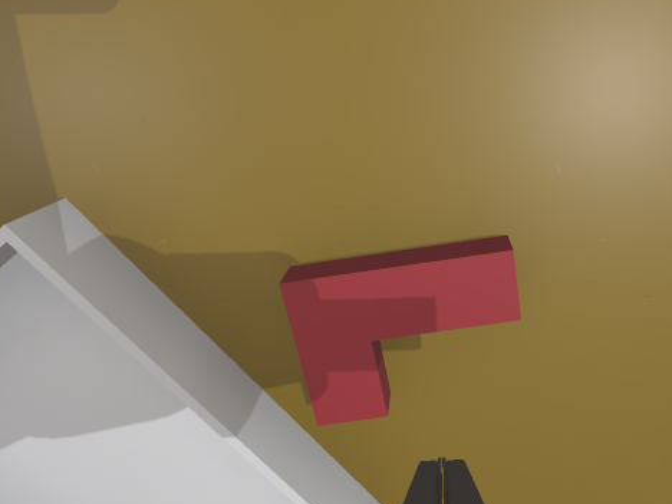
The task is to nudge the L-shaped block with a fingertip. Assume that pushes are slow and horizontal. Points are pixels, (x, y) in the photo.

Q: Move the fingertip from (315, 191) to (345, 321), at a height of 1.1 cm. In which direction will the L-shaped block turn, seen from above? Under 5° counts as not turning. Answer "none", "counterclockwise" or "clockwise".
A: counterclockwise
